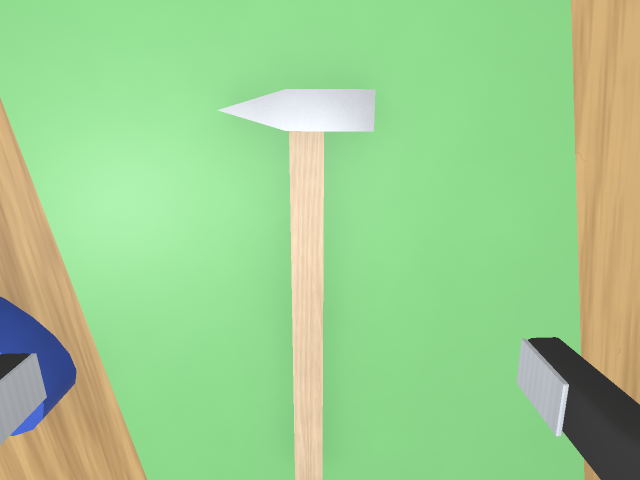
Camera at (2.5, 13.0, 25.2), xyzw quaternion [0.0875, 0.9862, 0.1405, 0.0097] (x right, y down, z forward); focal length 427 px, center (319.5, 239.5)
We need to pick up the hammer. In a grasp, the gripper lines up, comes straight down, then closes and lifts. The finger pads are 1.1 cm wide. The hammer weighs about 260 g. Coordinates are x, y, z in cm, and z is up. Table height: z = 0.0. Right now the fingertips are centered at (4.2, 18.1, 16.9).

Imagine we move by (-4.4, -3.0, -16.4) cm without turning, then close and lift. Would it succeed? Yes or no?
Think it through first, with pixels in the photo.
Open fingertips: (277, 147) and (463, 142)
Their height above the table: 0.5 cm
Way in: clear.
The fingers overlap it by 1.1 cm from their tips.
Width at the pads: 1.8 cm
Once gripped, the pads press on it head-on.
Weight: about 260 g
Center of mass: (311, 149), 0.2 cm horizontally from the middle of where it's gripped
The pads can hold that.
Answer: Yes

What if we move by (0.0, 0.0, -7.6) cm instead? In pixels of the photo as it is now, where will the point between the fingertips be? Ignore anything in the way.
(296, 258)

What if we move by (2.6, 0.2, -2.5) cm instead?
(200, 338)

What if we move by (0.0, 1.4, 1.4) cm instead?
(288, 471)

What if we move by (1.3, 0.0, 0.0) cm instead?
(220, 377)

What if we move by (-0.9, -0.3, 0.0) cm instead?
(315, 349)
